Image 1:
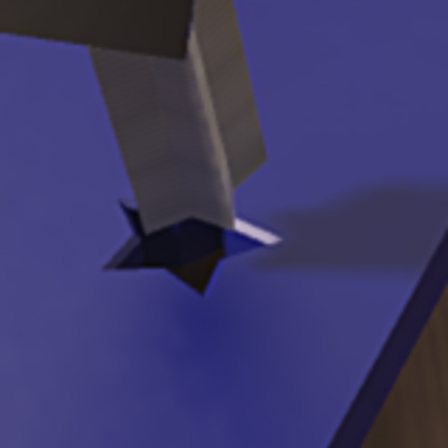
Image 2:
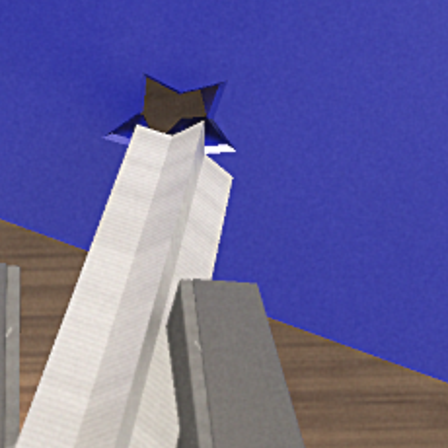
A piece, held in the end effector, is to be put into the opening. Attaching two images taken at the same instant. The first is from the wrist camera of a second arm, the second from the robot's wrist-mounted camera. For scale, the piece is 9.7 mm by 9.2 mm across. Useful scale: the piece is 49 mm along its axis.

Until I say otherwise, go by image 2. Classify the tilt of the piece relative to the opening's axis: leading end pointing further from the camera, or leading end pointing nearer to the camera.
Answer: further

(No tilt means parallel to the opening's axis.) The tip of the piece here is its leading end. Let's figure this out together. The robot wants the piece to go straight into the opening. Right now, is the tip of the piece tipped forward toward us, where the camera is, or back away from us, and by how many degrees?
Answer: Back away from us, 10 degrees.

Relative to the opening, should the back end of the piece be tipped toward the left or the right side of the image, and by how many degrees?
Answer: Toward the right side, 13 degrees

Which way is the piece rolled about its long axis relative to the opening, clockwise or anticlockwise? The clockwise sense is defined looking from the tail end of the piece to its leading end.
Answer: anticlockwise

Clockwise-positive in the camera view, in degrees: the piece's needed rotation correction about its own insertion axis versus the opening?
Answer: 19°

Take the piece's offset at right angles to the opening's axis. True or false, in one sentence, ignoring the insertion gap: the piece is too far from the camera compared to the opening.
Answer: True, it is too far from the camera.

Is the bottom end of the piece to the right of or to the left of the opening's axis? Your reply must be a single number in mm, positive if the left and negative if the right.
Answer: 0
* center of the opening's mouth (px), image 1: [186, 235]
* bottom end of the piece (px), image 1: [195, 183]
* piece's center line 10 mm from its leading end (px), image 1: [170, 90]
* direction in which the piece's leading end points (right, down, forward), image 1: [0.13, 0.55, 0.83]
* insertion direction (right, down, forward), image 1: [0.03, 0.75, 0.66]
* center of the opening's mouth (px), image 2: [173, 126]
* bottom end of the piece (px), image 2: [176, 163]
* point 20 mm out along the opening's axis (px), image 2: [202, 264]
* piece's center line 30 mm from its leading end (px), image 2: [117, 360]
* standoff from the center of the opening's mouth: 5 mm
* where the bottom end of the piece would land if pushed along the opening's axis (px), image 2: [170, 133]
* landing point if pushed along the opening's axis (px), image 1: [198, 237]

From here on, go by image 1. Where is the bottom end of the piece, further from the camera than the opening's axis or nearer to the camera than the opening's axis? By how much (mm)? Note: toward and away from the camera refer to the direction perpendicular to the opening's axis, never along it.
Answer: 0 mm
